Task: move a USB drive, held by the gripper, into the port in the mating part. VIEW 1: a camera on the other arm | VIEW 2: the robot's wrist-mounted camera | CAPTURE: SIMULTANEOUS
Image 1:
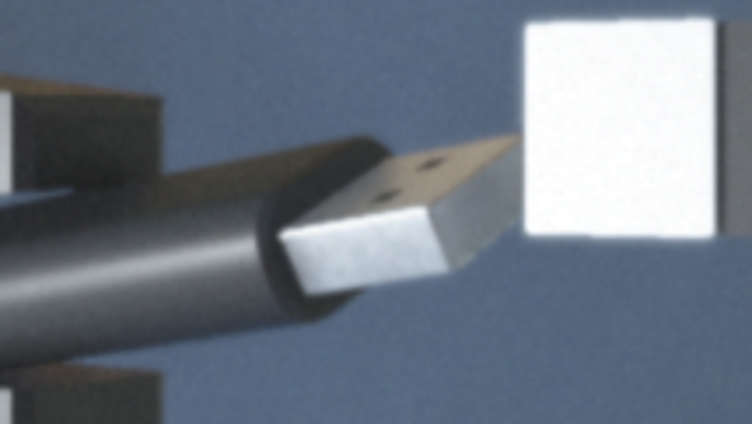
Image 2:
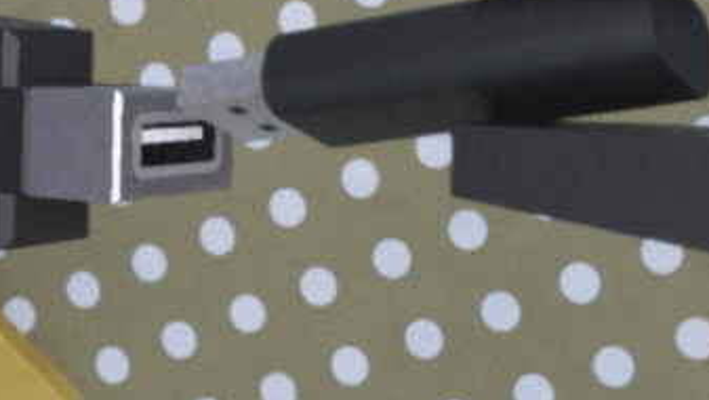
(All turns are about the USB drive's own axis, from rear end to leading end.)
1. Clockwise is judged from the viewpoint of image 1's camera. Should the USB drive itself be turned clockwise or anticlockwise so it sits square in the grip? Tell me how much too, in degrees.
clockwise, 22°
